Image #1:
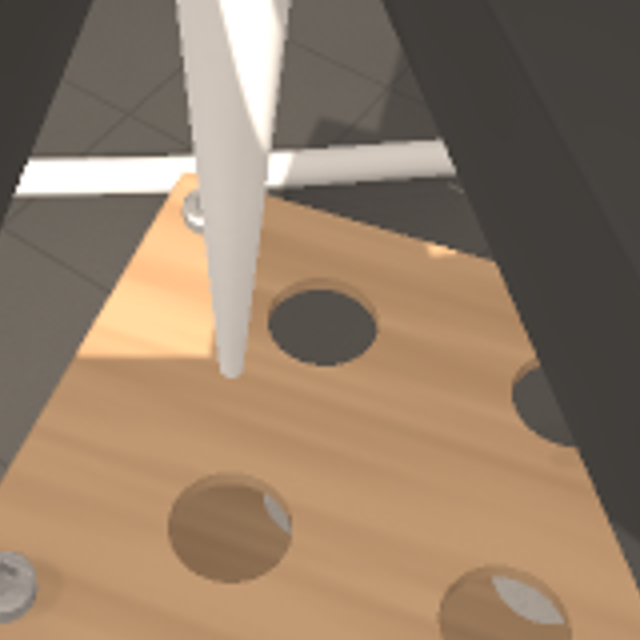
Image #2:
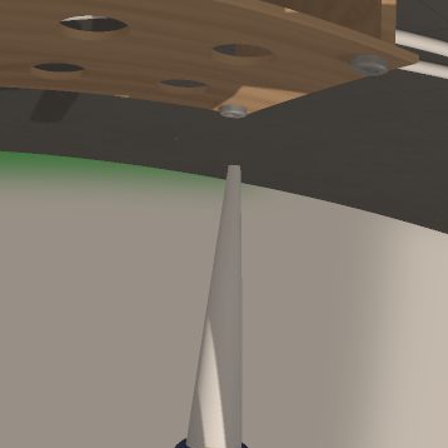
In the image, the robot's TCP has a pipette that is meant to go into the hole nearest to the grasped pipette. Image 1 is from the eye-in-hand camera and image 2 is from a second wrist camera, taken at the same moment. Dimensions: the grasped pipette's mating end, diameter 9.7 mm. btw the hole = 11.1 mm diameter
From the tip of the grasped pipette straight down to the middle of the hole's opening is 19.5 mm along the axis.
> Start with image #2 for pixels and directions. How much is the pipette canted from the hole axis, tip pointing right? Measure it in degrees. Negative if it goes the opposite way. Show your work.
Tip at (234, 165)
30 mm back along its center line: (221, 344)
If it were straight, that would be at (221, 344)
The difference has a component of 0.1 px right
At about 6.0 px/mm, that's 0.1 / 6.0 = 0.0 mm
Its back end leans asin(0.0 / 30) = 0° that way
Final answer: 0
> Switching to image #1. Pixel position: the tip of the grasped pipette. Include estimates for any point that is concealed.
(231, 368)
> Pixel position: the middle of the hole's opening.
(230, 526)
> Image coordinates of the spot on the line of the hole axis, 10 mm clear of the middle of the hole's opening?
(230, 450)
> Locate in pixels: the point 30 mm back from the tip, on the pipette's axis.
(232, 93)
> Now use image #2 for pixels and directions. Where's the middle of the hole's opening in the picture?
(242, 55)
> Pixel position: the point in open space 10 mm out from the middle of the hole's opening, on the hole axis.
(238, 110)
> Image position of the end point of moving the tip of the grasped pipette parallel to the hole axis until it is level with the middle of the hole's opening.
(241, 56)
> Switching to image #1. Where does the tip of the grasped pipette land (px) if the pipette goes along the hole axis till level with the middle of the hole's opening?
(230, 520)
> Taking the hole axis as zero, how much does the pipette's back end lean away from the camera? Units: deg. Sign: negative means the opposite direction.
0
